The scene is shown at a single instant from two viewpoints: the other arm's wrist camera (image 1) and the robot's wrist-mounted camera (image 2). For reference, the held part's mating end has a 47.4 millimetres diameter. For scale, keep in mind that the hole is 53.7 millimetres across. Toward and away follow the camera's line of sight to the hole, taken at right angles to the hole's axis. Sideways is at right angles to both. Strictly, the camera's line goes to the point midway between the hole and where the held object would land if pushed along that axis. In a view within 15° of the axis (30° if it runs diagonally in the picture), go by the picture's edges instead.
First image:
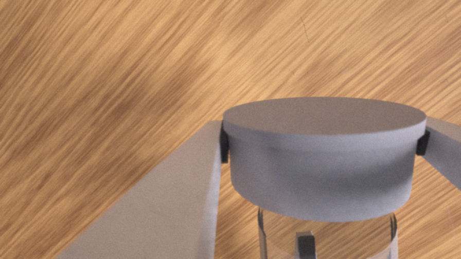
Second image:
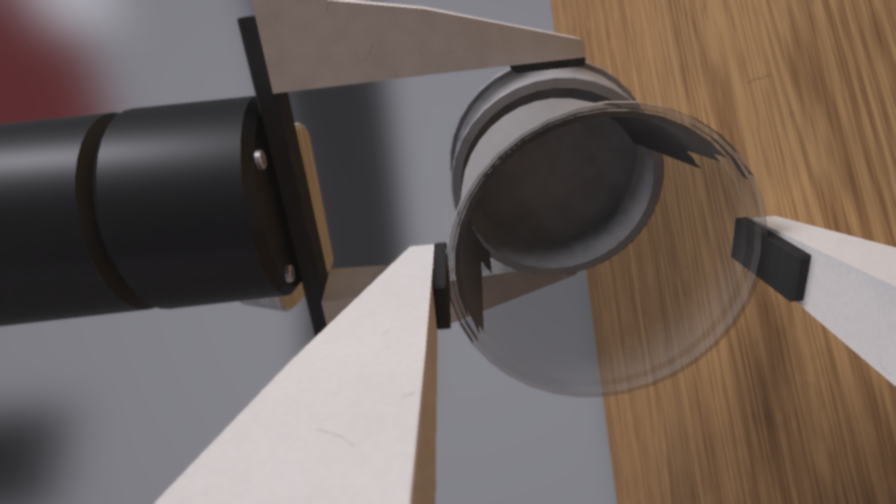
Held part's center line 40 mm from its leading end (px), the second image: [594, 250]
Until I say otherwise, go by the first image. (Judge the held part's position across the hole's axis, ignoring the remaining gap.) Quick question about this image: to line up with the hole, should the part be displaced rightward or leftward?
It should be displaced leftward.
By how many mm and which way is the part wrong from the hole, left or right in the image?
3.5 mm right
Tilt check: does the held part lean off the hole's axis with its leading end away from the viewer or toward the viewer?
Toward
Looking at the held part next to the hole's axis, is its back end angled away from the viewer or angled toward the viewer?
Away
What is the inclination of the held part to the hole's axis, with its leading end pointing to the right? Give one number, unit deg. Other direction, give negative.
-4
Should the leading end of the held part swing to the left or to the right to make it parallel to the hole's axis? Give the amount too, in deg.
Right, 4°
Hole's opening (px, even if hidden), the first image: [312, 175]
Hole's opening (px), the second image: [555, 185]
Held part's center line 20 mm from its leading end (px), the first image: [323, 254]
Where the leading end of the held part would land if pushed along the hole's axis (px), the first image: [322, 177]
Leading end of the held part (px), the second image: [553, 193]
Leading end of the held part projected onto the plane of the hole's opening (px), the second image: [548, 175]
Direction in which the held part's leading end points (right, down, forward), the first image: [-0.15, -0.93, -0.32]
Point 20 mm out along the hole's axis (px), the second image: [564, 213]
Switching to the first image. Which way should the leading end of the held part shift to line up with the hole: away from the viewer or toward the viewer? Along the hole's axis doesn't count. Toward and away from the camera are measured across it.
Away
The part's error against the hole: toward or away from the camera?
Toward
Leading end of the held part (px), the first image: [321, 212]
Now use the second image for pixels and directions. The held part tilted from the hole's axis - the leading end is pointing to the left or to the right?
Left
